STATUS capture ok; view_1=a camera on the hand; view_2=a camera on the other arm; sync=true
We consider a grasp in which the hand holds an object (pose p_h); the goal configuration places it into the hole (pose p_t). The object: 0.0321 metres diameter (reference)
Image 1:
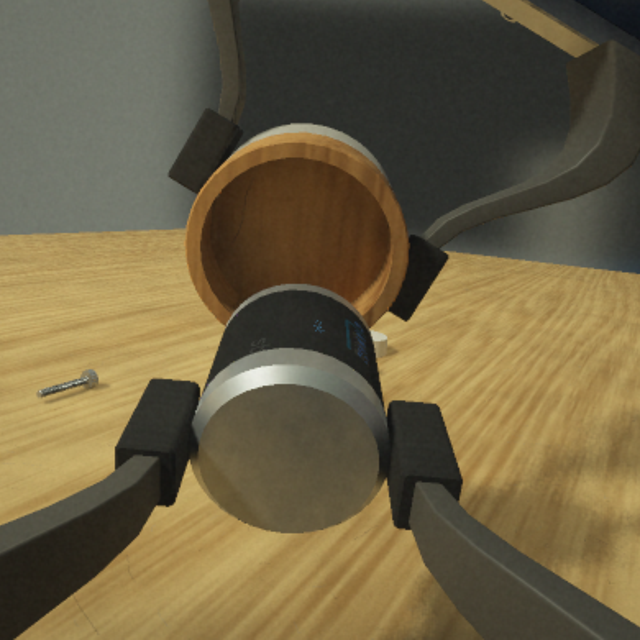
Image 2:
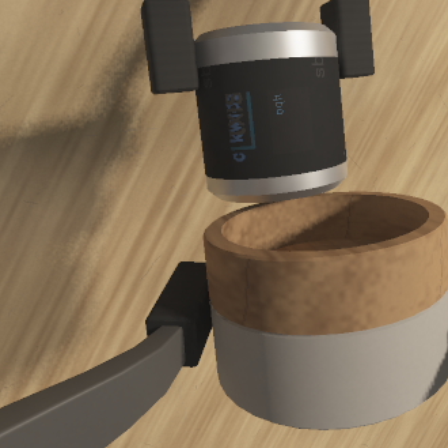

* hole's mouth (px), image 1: [295, 253]
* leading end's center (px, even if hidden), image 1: [297, 349]
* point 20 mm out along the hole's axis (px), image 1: [288, 292]
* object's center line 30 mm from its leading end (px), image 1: [289, 441]
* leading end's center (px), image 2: [279, 187]
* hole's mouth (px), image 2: [324, 217]
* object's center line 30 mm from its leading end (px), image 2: [265, 56]
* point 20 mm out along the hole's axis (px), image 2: [316, 113]
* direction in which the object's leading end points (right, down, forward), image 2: [0.09, 0.99, 0.11]
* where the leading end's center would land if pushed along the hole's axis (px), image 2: [280, 200]
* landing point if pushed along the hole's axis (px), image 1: [298, 342]
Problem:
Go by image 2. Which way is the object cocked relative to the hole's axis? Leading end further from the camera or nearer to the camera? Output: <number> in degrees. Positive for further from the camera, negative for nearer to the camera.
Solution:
0
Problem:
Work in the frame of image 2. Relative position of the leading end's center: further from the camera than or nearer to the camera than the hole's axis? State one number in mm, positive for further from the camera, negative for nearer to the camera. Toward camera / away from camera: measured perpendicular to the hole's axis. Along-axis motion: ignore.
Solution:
18.5
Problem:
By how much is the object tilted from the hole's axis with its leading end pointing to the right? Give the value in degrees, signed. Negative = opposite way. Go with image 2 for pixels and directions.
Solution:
1
